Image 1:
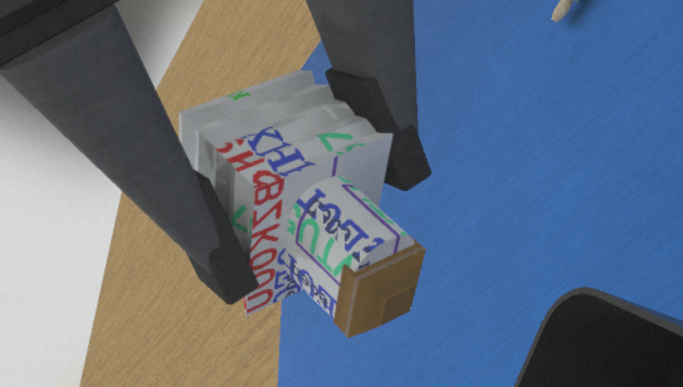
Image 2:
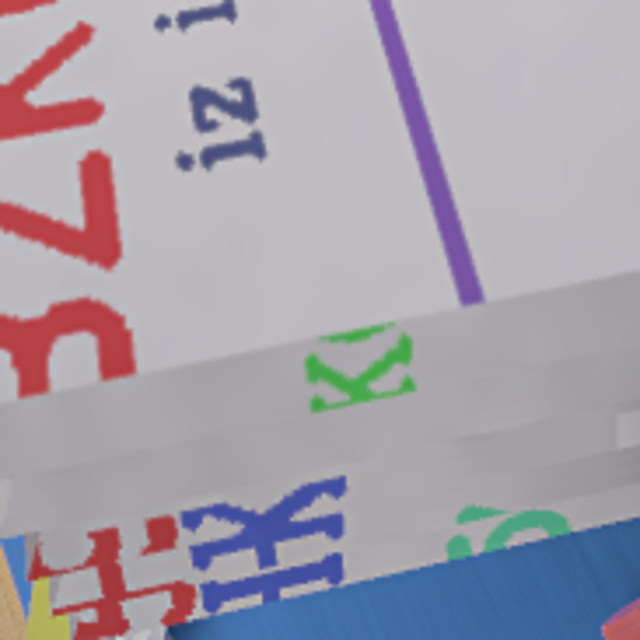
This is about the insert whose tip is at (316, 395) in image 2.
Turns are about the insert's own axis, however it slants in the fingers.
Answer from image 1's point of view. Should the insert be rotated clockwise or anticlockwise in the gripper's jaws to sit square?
Anticlockwise
